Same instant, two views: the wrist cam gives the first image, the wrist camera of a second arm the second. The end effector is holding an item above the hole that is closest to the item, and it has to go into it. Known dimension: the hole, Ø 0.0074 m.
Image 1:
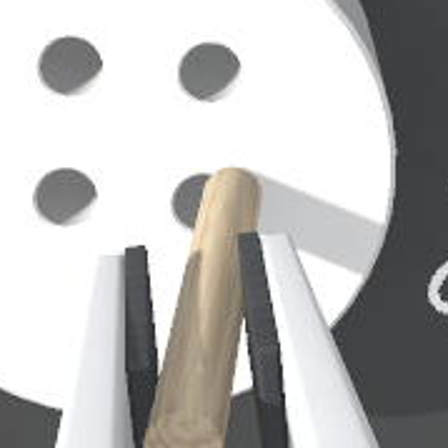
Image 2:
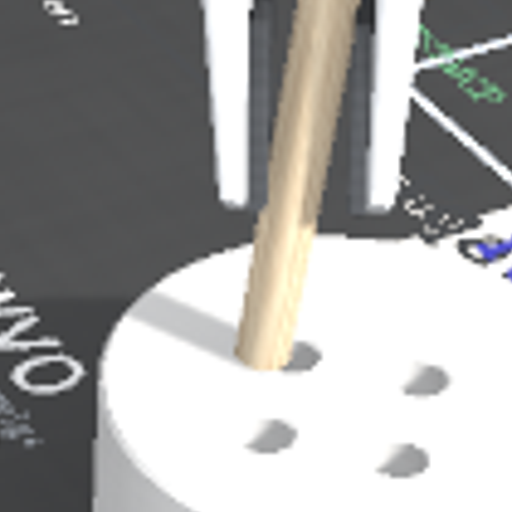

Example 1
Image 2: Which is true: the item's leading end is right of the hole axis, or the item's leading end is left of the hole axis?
Left

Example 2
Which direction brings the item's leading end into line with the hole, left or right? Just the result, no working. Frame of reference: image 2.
Right

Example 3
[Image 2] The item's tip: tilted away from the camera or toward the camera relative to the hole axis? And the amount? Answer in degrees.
Away, 1°

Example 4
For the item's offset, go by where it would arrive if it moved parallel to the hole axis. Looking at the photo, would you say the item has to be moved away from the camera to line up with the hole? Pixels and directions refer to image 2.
Yes

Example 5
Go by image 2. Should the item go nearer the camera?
No
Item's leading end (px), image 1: (232, 194)
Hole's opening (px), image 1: (204, 204)
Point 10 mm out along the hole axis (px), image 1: (202, 240)
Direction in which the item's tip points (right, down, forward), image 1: [0.04, -0.18, 0.98]
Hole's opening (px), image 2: (289, 353)
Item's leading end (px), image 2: (261, 353)
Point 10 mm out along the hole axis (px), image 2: (296, 288)
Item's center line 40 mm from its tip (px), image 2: (314, 78)
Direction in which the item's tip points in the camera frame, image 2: [-0.12, 0.67, 0.73]
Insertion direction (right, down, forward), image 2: [-0.05, 0.68, 0.73]
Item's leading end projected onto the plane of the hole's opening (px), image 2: (261, 356)
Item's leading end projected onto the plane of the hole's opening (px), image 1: (232, 192)
